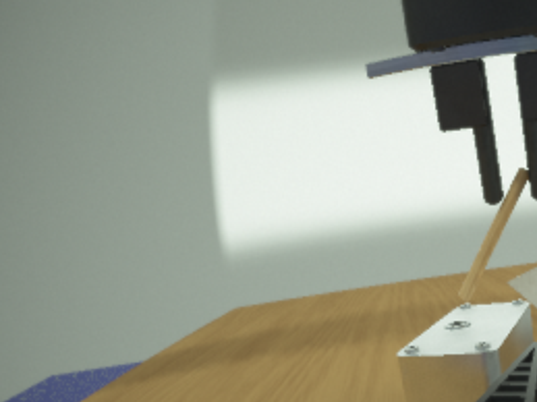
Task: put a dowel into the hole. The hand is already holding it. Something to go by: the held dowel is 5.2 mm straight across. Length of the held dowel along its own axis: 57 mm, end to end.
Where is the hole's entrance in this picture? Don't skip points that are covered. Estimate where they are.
(457, 323)

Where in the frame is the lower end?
(463, 298)

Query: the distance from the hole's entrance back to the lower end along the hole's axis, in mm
9.9

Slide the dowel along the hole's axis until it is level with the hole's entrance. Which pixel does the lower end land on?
(466, 322)

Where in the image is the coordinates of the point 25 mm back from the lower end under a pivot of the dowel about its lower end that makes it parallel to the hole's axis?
(455, 236)

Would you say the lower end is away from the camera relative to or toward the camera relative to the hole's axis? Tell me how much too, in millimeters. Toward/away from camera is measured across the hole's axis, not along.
Can't tell exactly from this view: somewhere between 13.0 mm toward and 4.0 mm away. I'd look again from closer, or from another side.

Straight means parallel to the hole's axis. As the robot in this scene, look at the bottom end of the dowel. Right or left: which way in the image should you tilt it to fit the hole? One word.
right

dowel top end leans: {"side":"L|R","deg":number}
{"side":"R","deg":31}

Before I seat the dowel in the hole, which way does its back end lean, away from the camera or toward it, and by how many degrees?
Toward the camera, by 11 degrees.

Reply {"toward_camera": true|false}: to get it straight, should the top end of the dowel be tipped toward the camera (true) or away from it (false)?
{"toward_camera": false}

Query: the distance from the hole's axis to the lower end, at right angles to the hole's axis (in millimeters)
3.9
